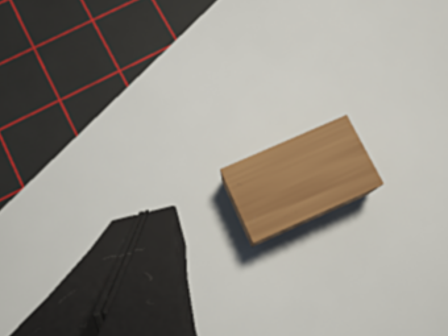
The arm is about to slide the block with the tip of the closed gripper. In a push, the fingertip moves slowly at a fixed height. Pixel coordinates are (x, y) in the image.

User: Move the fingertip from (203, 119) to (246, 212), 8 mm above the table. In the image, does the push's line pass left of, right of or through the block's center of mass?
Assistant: Left of it

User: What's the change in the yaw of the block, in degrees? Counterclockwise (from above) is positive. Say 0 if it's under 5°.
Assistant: 40
